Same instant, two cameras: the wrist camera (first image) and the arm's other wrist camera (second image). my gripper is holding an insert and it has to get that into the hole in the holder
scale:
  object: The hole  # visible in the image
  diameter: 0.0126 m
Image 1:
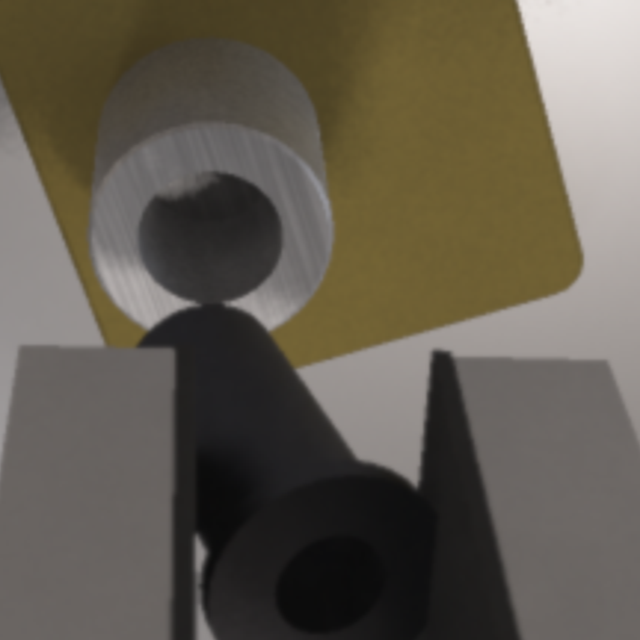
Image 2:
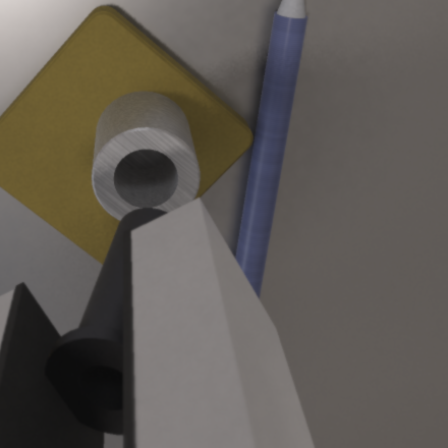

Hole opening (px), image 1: (210, 238)
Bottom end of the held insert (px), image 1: (201, 375)
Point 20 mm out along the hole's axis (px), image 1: (212, 345)
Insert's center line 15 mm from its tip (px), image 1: (261, 472)
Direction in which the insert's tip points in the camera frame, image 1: [-0.27, -0.47, 0.84]
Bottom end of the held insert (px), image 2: (153, 238)
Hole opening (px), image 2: (145, 178)
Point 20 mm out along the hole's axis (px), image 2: (149, 231)
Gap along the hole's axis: 23.8 mm
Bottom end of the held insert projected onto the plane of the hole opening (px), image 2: (148, 174)
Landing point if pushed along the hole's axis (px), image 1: (200, 244)
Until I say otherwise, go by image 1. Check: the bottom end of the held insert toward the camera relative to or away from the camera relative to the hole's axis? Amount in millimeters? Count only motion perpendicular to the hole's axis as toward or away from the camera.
0.5 mm away
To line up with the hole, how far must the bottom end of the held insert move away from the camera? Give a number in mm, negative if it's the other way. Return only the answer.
-0.5
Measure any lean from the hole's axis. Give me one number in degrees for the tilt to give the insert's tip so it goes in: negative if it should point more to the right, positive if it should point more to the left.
-16°
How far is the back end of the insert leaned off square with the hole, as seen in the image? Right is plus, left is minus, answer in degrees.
16°
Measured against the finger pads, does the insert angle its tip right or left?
Left
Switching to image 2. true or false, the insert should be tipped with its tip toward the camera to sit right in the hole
false
